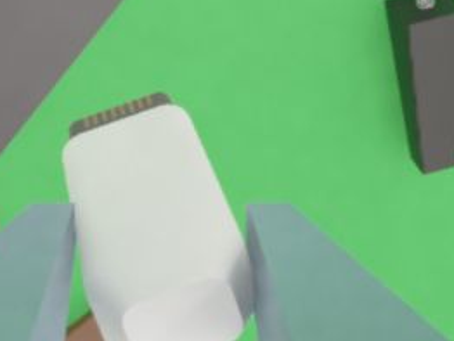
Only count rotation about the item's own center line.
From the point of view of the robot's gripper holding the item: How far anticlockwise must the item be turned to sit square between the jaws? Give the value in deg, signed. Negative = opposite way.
-18
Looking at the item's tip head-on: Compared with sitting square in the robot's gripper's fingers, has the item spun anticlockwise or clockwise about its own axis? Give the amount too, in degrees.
Clockwise, 18 degrees
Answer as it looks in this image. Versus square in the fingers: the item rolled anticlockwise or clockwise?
Anticlockwise
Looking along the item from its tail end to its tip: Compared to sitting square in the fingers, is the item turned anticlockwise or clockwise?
Anticlockwise
